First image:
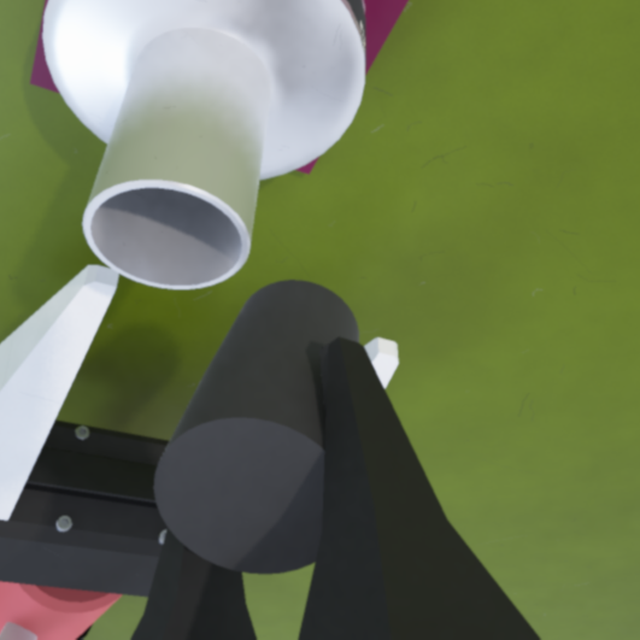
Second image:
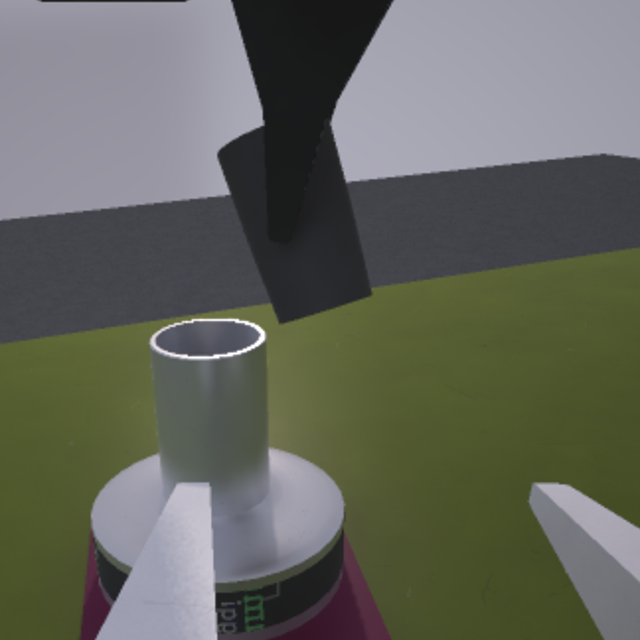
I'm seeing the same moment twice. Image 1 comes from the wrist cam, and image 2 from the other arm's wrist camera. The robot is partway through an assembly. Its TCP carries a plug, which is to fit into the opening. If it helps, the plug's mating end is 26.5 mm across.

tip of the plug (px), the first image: [297, 334]
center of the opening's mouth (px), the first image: [166, 240]
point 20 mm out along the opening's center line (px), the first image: [145, 332]
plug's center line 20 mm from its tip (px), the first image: [280, 397]
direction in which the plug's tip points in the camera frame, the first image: [0.09, -0.38, 0.92]
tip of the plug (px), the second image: [325, 310]
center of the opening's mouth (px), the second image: [207, 337]
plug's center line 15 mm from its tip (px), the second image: [307, 251]
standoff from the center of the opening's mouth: 7 mm
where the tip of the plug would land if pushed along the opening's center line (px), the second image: [325, 338]
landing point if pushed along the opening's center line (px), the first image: [300, 303]

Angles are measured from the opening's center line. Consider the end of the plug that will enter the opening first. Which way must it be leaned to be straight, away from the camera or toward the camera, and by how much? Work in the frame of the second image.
Away from the camera, 19°

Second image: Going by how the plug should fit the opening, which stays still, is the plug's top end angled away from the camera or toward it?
The top end is angled 19 degrees away from the camera.

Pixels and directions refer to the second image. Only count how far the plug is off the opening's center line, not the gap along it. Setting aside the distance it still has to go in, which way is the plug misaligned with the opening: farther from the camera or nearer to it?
Nearer

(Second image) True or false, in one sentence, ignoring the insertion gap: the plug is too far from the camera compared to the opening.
False, it is not too far from the camera.

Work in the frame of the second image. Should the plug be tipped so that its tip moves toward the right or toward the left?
Its tip should move toward the left.

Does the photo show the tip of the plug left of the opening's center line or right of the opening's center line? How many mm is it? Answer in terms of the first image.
26 mm right

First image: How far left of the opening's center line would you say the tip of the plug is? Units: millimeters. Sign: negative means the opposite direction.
-26
